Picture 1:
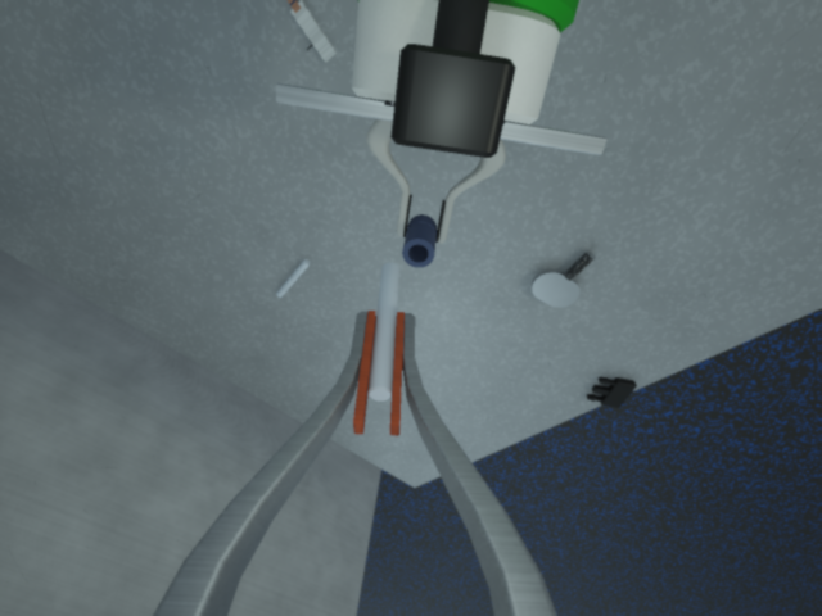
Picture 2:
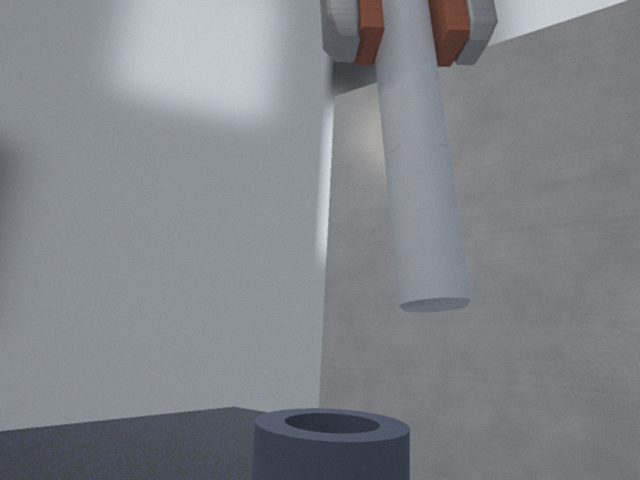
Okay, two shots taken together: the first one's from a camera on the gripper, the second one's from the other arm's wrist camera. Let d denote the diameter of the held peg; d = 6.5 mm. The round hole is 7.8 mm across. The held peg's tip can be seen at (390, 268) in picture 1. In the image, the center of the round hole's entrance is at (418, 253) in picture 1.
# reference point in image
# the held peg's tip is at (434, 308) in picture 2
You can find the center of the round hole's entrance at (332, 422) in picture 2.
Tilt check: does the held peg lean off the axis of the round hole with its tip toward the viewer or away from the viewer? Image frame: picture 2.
Toward
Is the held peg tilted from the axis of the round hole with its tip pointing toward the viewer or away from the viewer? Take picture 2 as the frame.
Toward
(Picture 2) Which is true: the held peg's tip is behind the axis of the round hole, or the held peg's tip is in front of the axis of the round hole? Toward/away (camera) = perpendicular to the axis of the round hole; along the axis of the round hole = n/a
Behind
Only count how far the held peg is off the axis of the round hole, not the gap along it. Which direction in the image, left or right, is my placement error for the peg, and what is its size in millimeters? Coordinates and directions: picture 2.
Right, 8.6 mm
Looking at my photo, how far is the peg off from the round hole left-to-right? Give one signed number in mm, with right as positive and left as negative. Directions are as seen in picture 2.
+8.6 mm
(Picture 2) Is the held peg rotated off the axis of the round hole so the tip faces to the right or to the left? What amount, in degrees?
6° right
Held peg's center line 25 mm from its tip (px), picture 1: (386, 316)
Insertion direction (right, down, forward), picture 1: [0.10, -0.59, 0.80]
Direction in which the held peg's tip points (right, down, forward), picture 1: [0.03, -0.68, 0.73]
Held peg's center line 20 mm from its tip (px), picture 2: (412, 117)
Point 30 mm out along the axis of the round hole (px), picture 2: (344, 85)
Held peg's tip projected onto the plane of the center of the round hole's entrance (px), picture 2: (435, 420)
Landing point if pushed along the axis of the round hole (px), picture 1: (394, 256)
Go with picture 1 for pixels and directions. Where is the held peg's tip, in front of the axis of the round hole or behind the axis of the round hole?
Behind
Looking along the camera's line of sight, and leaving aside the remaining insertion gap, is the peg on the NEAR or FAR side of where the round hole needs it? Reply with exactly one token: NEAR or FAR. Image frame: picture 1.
FAR
